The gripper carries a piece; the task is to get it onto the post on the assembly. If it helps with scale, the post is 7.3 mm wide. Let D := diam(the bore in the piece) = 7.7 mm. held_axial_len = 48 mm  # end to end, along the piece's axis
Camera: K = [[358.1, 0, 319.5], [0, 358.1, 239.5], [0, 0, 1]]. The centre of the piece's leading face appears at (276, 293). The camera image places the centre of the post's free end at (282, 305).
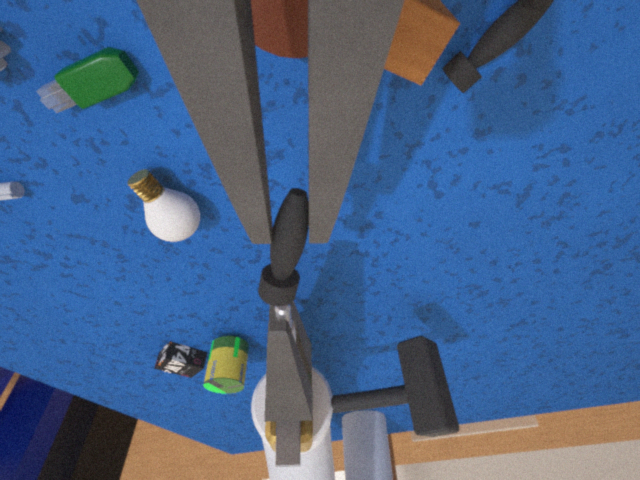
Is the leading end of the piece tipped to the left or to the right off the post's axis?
left
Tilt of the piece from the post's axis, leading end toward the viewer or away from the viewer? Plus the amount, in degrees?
16° toward
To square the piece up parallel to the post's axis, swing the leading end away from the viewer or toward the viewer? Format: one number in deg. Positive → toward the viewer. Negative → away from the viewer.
-16
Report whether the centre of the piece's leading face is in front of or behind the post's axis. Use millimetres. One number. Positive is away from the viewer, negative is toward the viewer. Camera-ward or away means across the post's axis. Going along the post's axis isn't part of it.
-1.4
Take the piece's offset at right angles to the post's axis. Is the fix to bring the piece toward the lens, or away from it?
Away from the lens, 1.4 mm.
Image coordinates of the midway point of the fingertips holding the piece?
(290, 236)
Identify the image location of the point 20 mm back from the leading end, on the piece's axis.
(284, 255)
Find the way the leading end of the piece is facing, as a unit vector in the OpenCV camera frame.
[-0.22, 0.81, 0.54]
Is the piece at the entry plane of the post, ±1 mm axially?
no
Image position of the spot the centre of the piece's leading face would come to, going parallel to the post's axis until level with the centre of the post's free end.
(279, 309)
